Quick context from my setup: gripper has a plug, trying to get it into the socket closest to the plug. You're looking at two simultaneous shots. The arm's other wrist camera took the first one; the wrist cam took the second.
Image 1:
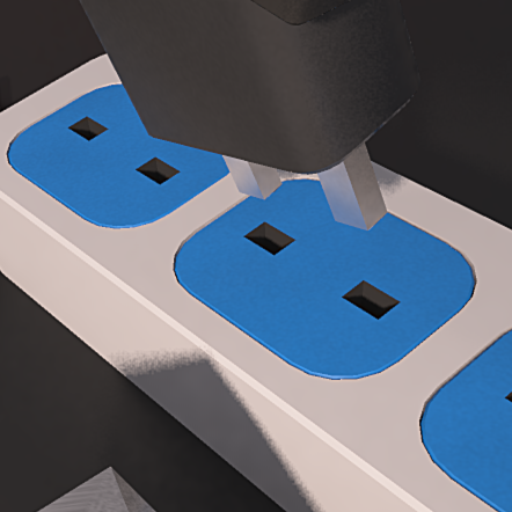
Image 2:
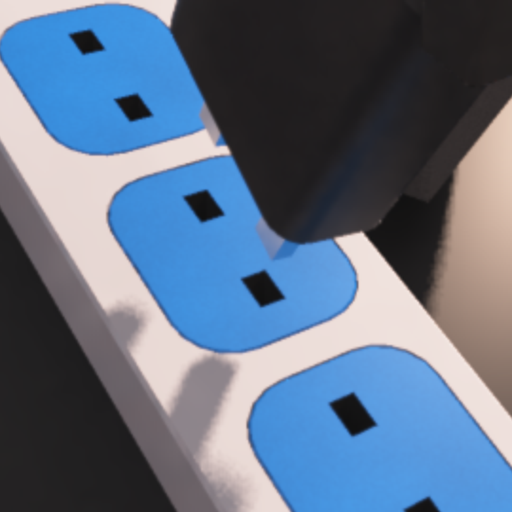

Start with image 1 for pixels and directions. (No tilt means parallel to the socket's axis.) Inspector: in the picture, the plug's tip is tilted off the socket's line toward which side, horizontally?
Right
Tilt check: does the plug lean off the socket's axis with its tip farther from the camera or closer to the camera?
Closer
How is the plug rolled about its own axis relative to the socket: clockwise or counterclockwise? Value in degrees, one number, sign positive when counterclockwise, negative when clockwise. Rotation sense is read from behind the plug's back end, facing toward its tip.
-1
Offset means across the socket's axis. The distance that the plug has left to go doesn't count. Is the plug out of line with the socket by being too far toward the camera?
Yes
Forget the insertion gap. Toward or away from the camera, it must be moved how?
Away from the camera
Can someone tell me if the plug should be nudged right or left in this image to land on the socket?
It should be nudged right.
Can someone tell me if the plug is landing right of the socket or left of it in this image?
It's landing left of it.
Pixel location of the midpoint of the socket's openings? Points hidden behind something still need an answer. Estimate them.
(317, 267)
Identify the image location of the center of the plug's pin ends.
(308, 204)
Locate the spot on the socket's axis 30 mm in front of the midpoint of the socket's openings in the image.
(318, 101)
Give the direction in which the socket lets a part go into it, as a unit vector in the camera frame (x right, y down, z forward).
[0.16, 0.61, 0.78]
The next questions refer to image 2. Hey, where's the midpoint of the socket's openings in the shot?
(232, 246)
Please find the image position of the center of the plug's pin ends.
(244, 187)
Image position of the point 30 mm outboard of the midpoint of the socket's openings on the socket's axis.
(237, 101)
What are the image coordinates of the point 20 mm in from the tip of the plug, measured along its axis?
(286, 104)
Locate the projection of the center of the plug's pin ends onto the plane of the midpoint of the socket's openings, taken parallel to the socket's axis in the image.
(241, 245)
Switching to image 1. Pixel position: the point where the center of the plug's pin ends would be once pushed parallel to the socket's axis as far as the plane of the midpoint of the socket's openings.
(308, 271)
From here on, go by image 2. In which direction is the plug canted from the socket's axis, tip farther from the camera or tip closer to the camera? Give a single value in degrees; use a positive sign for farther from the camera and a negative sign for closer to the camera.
9
